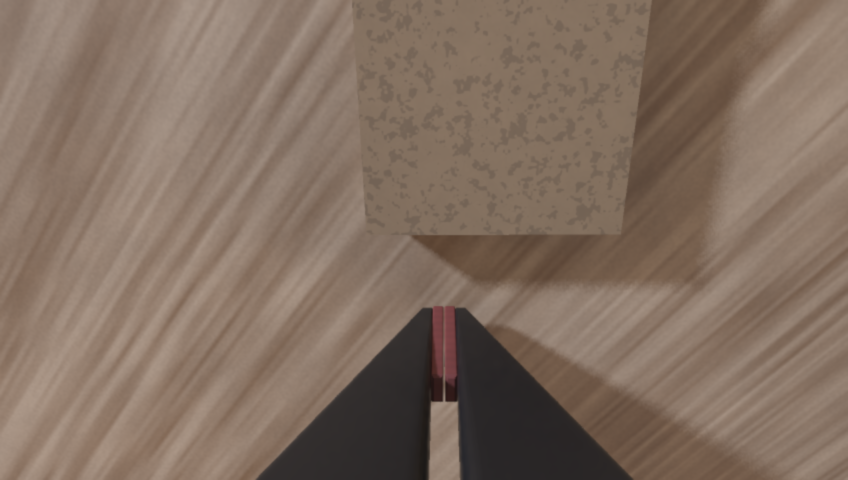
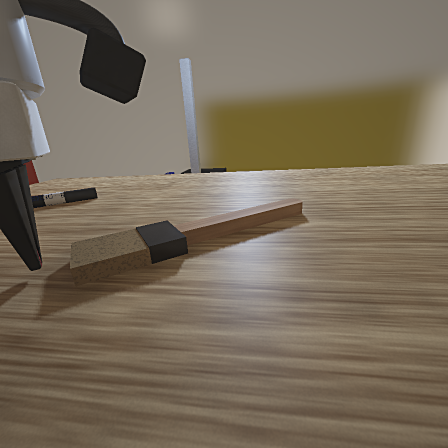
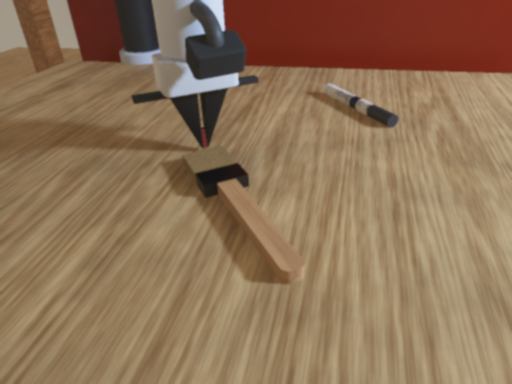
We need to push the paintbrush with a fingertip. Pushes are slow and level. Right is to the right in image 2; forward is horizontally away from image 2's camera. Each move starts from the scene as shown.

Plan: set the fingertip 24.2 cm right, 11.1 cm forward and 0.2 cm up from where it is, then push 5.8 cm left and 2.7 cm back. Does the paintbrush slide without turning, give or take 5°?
Yes.

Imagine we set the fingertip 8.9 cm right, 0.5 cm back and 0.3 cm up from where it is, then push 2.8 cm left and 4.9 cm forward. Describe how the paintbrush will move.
It slides, and turns clockwise by about 20° (seen from above).

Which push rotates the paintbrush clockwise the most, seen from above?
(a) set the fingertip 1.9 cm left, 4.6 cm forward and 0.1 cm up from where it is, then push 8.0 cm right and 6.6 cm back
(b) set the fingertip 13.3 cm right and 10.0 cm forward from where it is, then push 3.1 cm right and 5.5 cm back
(b)

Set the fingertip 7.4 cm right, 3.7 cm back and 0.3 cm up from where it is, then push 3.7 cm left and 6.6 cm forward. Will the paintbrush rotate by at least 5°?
Yes

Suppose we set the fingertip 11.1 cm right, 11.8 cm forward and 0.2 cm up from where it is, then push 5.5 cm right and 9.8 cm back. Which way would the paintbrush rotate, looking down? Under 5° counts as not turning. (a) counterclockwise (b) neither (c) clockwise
c

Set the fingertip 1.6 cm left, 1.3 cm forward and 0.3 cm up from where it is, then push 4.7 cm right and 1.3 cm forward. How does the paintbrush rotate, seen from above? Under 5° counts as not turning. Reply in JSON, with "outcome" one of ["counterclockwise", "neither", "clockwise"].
{"outcome": "neither"}

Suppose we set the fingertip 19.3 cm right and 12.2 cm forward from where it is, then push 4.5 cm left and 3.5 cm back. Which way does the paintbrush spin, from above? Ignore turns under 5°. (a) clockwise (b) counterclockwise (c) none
c

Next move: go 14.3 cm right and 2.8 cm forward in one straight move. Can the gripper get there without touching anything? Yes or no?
No

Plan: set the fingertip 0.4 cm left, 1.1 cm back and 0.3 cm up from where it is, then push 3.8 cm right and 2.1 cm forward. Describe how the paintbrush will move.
It slides along with almost no turn.

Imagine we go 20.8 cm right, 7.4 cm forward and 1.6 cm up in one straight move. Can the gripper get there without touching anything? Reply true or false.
false

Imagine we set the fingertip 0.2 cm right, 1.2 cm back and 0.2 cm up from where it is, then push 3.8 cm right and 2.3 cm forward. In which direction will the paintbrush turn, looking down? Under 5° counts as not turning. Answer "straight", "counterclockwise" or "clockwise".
straight

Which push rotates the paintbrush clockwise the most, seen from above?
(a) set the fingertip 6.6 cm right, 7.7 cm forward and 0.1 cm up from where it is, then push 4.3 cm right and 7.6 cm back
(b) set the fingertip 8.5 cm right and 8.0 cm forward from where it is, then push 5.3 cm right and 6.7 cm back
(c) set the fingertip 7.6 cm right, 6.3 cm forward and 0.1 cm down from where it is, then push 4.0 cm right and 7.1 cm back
(b)
